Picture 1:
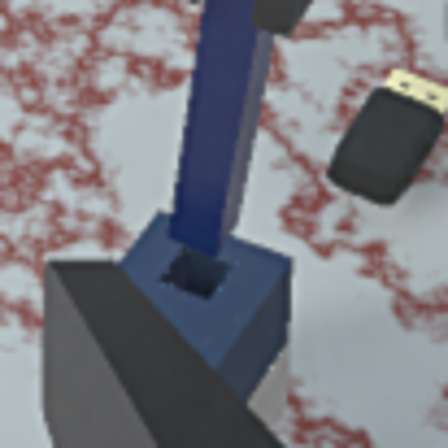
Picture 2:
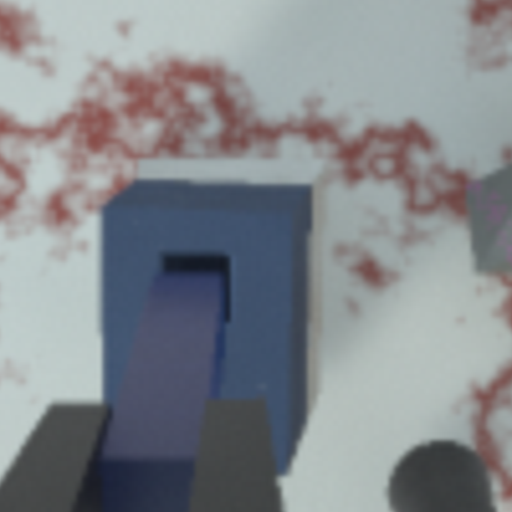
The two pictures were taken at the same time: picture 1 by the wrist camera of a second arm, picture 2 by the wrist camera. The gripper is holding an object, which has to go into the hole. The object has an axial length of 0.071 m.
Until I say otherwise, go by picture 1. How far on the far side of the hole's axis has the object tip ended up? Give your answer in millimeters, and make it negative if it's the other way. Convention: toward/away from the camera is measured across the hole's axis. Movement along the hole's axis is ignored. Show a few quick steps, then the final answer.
Picture 1: tip at [202, 230], hole at [197, 272]
Picture 2: tip at [189, 308], hole at [196, 288]
Let g be the gap along the axis, d the offset away from picture 1's camera, and s the offset to the right in picture 1
s ≈ 1.0 mm
In picture 1 it looks 7.3 mm out along the axis: 0.67 g + 0.74 d = 7.3
In picture 2 it looks 0.9 mm across the axis (right is positive): -0.9 d + 0.43 s = 0.9
Solving: g = 11.5 mm, d = -0.5 mm
Final answer: -0.5
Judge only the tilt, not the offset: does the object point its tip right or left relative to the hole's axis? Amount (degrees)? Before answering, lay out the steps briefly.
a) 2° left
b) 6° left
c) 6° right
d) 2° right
Tip at [202, 230]
50 mm back along its center line: [239, 25]
If it were straight, that would be at [201, 9]
The difference has a component of 37.2 px right
At about 6.67 px/mm, that's 37.2 / 6.67 = 5.6 mm
Its rear end leans asin(5.6 / 50) = 6° that way, so its tip points left
Final answer: b
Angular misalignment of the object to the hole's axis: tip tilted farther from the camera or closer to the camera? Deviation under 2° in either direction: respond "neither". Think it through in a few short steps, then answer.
If it were straight, the object would be seen about 44° from end-on
It's seen about 40° from end-on
Its rear end leans 44 - 40 = 4° closer to the camera, so its tip points farther from the camera
Final answer: farther
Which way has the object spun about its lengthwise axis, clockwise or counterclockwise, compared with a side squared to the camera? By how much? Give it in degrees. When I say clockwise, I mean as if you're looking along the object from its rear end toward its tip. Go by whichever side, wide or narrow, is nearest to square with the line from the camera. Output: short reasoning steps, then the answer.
Across its tip, its midline runs from [178, 220] to [227, 241]
Square to the camera, that would run from [176, 226] to [229, 235]
So it's rolled about 18° clockwise
Final answer: clockwise, 18°
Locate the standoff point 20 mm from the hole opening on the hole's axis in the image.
[196, 194]
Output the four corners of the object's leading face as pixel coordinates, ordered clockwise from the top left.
[190, 203], [238, 223], [215, 259], [166, 238]
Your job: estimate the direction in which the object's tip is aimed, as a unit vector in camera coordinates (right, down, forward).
[0.08, 0.61, 0.79]
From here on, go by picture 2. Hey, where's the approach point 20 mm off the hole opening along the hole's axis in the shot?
[168, 323]
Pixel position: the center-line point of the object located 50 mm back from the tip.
[166, 431]
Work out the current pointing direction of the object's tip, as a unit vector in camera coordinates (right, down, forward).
[0.00, -0.31, 0.95]
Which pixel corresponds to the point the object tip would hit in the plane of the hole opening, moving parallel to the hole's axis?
[204, 288]
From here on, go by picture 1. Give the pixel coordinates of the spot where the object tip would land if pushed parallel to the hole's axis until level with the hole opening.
[202, 274]
